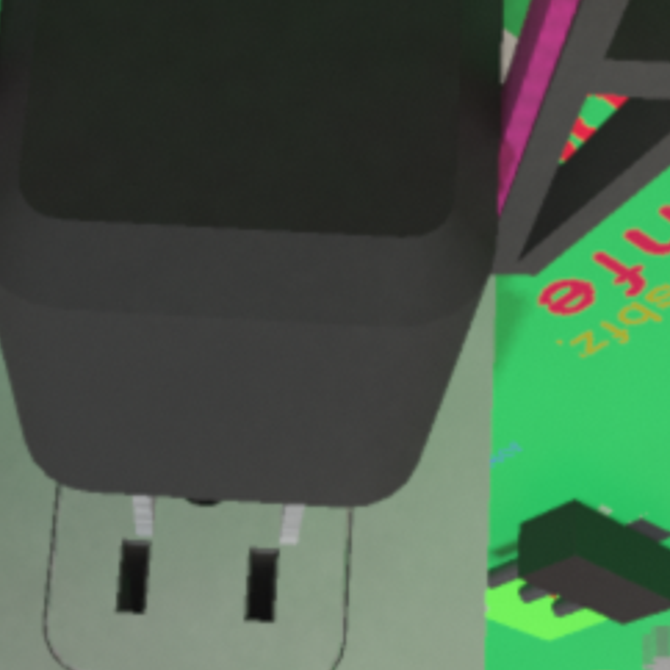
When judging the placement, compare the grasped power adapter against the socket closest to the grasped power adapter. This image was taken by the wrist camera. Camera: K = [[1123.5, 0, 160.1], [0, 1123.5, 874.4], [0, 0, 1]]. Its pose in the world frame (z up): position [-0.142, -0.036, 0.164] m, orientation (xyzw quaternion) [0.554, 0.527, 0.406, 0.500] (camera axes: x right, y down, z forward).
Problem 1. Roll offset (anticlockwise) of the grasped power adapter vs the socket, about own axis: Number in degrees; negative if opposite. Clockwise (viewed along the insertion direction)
0.0

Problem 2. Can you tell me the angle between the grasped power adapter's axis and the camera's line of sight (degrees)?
30.7 deg

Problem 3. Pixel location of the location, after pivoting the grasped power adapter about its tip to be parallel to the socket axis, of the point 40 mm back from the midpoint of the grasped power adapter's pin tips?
[246, 64]

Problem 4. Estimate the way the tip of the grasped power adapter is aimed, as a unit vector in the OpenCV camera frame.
[0.02, 0.18, 0.98]

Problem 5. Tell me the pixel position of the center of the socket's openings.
[201, 532]

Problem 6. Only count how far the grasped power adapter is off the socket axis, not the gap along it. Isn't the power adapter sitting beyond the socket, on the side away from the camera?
Yes

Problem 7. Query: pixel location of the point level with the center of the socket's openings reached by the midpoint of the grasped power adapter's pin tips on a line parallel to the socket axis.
[218, 516]

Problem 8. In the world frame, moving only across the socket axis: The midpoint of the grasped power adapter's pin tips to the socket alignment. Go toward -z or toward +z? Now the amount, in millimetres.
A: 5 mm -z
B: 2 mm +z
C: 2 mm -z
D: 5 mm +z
B

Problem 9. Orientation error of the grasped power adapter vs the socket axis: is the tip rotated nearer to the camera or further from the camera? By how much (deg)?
nearer, 0.3 deg

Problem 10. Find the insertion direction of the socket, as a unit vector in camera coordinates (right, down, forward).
[0.02, 0.17, 0.98]

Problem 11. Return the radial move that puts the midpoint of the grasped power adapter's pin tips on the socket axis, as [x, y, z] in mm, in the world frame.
[-0.2, -1.6, 1.8]

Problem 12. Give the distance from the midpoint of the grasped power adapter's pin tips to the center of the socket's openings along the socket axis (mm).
11 mm

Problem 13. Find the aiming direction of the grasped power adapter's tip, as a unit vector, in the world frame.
[1.00, -0.09, 0.01]

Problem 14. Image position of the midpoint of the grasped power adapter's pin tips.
[222, 456]
